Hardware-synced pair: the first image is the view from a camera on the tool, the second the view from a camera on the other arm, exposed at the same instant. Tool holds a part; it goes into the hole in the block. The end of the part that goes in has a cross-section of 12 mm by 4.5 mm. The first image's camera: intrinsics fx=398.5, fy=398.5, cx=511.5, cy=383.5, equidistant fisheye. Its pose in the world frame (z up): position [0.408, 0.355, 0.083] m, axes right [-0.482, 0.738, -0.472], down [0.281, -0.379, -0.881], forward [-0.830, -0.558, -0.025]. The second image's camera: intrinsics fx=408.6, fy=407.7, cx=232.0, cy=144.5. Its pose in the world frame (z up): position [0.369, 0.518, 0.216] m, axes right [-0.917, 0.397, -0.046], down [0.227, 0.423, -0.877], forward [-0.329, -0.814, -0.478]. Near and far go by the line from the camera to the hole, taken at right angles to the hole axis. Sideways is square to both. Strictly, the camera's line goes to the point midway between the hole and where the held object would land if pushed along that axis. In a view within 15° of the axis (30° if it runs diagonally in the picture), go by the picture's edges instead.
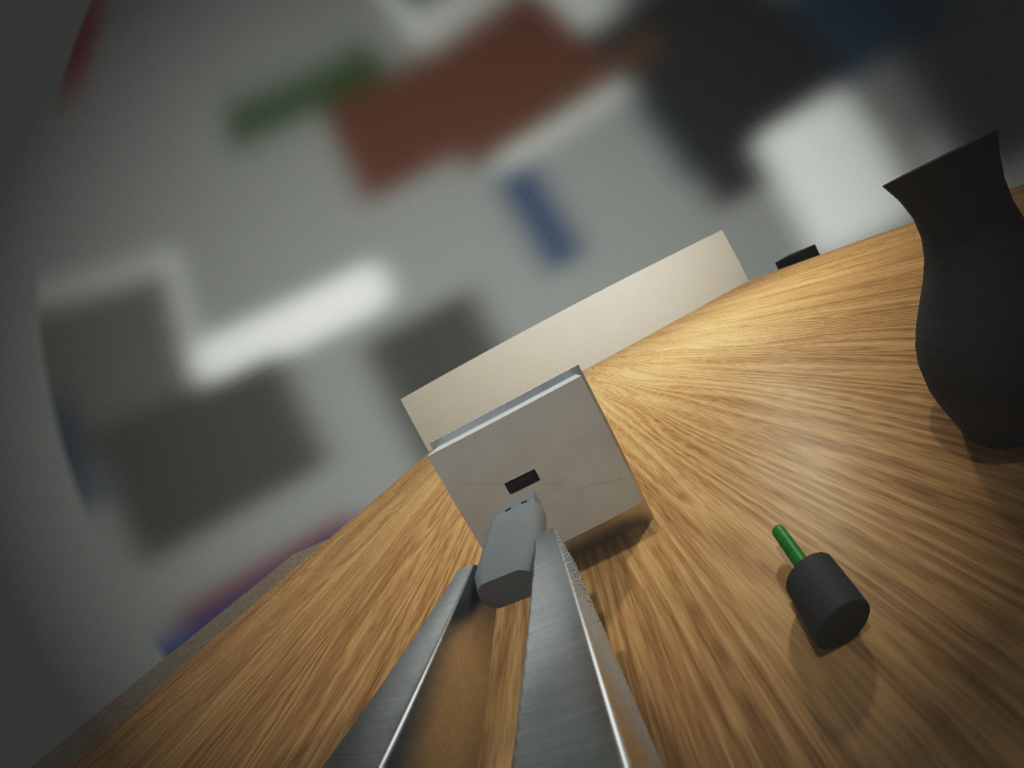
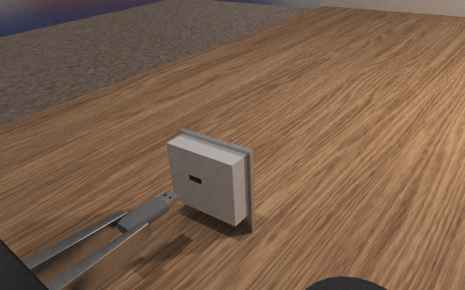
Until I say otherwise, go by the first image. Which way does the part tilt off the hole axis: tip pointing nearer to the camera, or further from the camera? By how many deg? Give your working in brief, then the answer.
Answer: If it were straight, the part would be seen about 21° from end-on
It's seen about 23° from end-on
Its tail end leans 23 - 21 = 2° further from the camera, so its tip points nearer to the camera
=> 2° nearer
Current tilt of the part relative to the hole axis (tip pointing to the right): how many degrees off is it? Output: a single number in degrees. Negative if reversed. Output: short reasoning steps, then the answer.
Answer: Tip at (520, 504)
30 mm back along its center line: (513, 553)
If it were straight, that would be at (517, 548)
The difference has a component of 3.0 px to the left
At about 4.26 px/mm, that's 3.0 / 4.26 = 0.7 mm
Its tail end leans asin(0.7 / 30) = 1° that way, so its tip points to the right
=> 1
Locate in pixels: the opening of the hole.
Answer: (522, 482)
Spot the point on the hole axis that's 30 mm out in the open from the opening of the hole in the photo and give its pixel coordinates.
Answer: (519, 512)
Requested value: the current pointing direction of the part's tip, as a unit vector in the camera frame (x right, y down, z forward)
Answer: [0.08, -0.10, 0.99]
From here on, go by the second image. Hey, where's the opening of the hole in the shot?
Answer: (195, 179)
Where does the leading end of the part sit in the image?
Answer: (173, 194)
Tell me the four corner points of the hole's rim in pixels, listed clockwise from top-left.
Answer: (188, 174), (201, 179), (201, 184), (189, 179)
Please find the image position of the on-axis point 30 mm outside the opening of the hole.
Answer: (167, 199)
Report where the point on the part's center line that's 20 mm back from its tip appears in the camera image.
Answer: (152, 209)
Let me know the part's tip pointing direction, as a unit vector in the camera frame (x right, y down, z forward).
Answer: [0.63, -0.42, 0.65]
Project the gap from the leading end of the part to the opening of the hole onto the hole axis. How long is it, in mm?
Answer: 23.3 mm
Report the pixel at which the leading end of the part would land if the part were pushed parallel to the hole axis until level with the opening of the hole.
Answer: (195, 179)
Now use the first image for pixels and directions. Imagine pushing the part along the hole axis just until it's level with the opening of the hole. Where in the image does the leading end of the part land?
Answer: (522, 482)
